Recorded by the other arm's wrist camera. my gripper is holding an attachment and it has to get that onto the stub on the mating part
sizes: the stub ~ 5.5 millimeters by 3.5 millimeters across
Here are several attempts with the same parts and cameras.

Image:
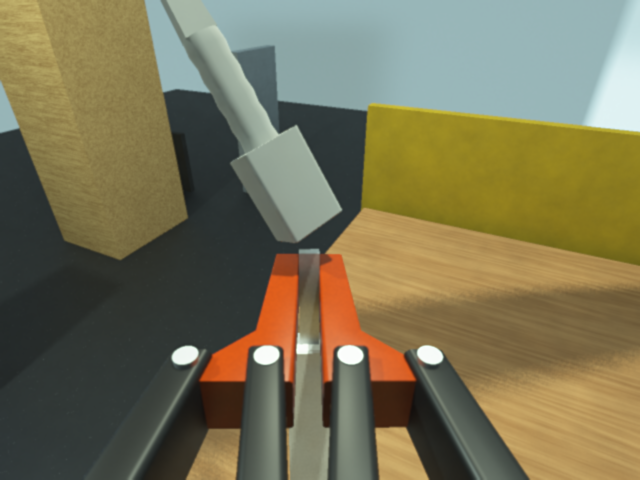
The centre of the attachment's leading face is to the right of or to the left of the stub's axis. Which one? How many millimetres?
0.0 mm
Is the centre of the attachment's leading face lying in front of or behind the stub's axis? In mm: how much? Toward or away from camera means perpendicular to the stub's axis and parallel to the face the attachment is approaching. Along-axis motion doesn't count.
behind, 3.5 mm
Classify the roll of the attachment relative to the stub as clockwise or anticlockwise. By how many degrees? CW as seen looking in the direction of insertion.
anticlockwise, 28 deg
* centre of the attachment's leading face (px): [309, 226]
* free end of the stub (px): [309, 251]
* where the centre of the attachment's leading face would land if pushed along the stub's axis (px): [309, 247]
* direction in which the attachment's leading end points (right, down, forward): [0.47, 0.83, 0.28]

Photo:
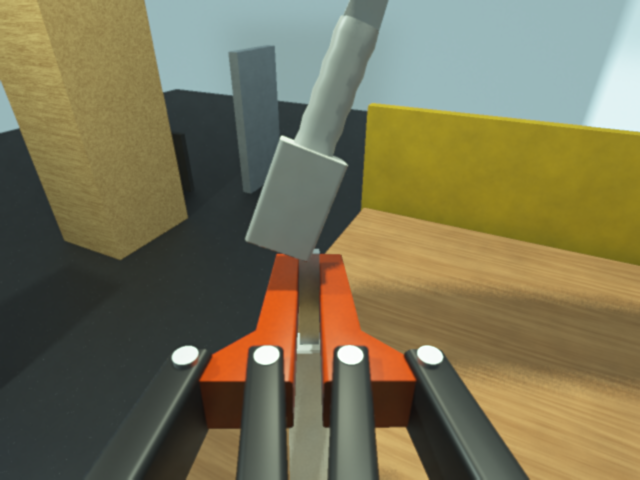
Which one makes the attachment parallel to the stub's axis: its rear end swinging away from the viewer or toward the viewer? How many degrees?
0 deg
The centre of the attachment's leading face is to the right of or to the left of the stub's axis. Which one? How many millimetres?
left, 8.0 mm
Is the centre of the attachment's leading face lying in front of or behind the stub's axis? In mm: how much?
in front, 4.9 mm
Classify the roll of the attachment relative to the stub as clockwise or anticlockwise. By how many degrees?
anticlockwise, 1 deg
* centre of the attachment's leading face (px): [278, 243]
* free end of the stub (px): [309, 251]
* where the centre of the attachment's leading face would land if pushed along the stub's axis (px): [278, 258]
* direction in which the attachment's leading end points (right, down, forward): [-0.36, 0.89, 0.26]

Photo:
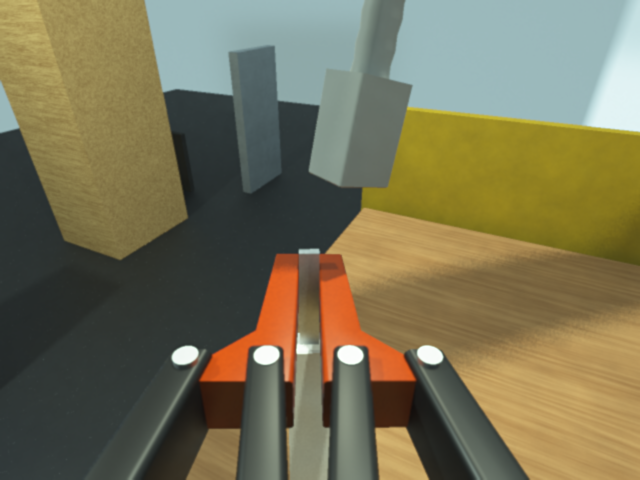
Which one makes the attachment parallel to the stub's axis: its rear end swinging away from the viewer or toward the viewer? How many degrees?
away, 3 deg
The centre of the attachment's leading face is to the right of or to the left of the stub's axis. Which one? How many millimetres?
right, 9.9 mm
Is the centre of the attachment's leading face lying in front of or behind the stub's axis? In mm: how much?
behind, 0.6 mm
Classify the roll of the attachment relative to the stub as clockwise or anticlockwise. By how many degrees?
anticlockwise, 33 deg
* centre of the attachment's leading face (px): [348, 180]
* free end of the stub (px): [309, 251]
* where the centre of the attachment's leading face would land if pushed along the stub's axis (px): [345, 251]
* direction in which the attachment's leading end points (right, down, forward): [-0.18, 0.92, 0.35]

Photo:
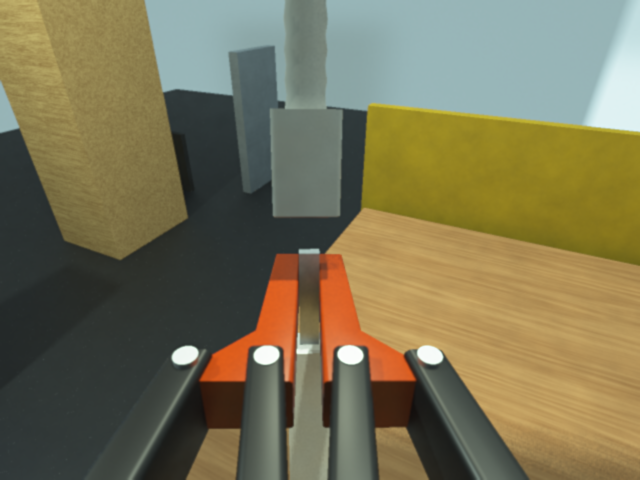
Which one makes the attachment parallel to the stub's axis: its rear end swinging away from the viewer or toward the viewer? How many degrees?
0 deg
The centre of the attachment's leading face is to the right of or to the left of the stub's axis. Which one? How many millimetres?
left, 0.8 mm
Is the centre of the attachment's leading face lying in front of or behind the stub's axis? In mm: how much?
in front, 1.5 mm
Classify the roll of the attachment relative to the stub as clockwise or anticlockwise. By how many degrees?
0 deg
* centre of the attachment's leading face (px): [306, 210]
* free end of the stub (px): [309, 251]
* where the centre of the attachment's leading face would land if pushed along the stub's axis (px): [306, 253]
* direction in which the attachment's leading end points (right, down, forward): [-0.01, 0.95, 0.31]

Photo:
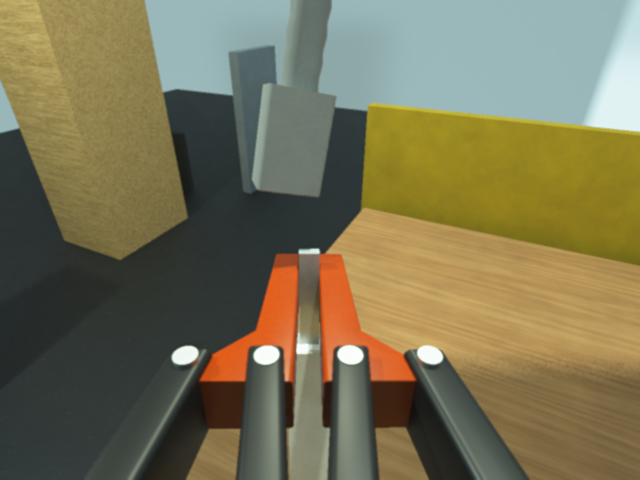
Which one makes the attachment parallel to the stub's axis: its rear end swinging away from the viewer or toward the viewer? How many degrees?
0 deg
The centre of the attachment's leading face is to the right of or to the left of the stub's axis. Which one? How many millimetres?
left, 6.4 mm
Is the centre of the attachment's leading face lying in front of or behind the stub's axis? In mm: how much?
behind, 3.9 mm
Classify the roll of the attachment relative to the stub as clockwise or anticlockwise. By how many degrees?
anticlockwise, 11 deg
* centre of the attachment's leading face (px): [284, 188]
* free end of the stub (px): [309, 251]
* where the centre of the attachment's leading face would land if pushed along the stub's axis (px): [285, 246]
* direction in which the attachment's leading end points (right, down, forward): [-0.17, 0.94, 0.30]

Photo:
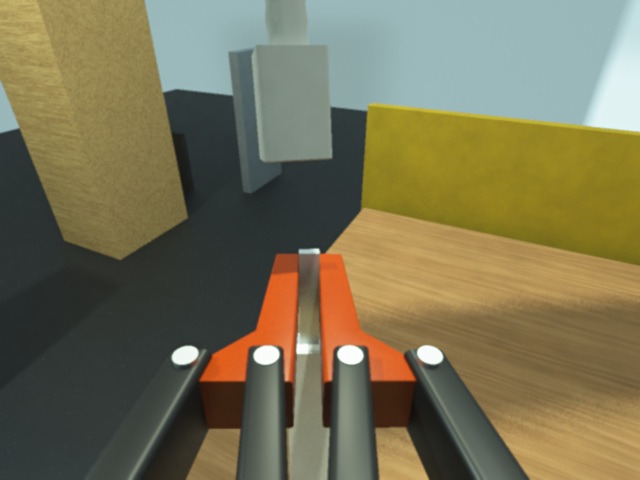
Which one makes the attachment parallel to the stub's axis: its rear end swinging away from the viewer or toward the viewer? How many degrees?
toward, 3 deg
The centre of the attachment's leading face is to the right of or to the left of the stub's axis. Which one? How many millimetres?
left, 3.6 mm
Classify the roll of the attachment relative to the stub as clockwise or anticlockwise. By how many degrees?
anticlockwise, 10 deg
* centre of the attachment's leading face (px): [294, 159]
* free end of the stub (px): [309, 251]
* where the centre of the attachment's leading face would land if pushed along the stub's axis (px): [295, 251]
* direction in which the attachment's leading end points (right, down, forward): [0.04, 0.96, 0.27]

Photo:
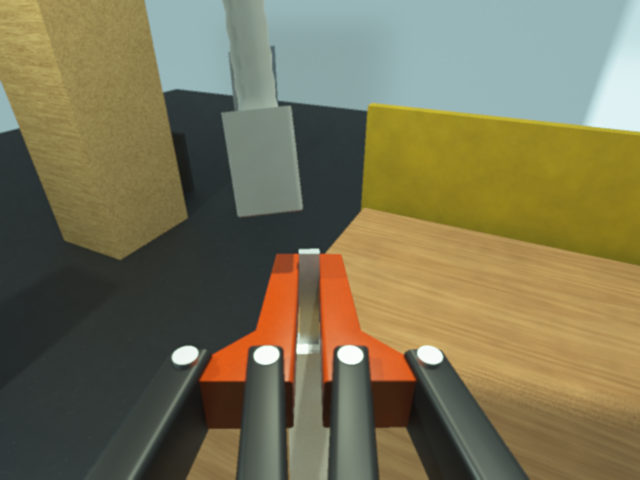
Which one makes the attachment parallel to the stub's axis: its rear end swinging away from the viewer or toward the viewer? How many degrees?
toward, 4 deg
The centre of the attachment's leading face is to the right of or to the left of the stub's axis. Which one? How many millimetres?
left, 9.7 mm
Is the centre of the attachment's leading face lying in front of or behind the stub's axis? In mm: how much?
behind, 1.9 mm
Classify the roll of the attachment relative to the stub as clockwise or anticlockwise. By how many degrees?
0 deg
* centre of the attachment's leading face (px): [271, 209]
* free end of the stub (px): [309, 251]
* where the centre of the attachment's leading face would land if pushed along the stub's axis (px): [273, 249]
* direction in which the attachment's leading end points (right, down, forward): [0.10, 0.96, 0.25]

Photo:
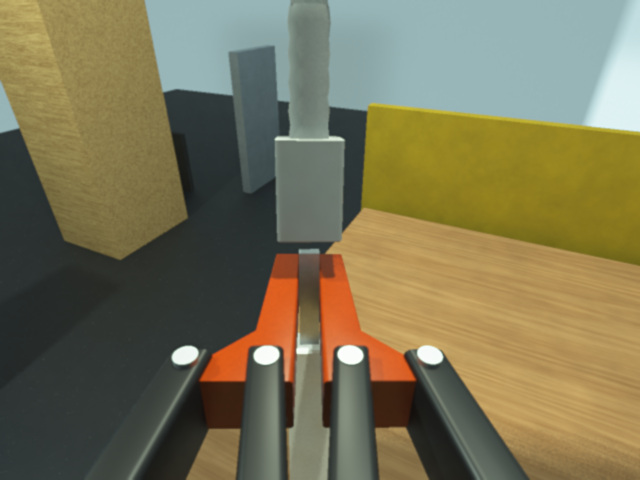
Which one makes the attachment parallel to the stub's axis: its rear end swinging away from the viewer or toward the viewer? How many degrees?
0 deg
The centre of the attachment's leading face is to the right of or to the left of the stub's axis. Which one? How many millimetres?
0.0 mm
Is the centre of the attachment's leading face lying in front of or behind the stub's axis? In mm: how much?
0.0 mm
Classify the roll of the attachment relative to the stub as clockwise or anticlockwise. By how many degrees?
0 deg
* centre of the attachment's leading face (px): [309, 234]
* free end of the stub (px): [309, 251]
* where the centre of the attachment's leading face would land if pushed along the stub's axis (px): [309, 251]
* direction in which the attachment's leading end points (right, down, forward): [-0.01, 0.95, 0.31]
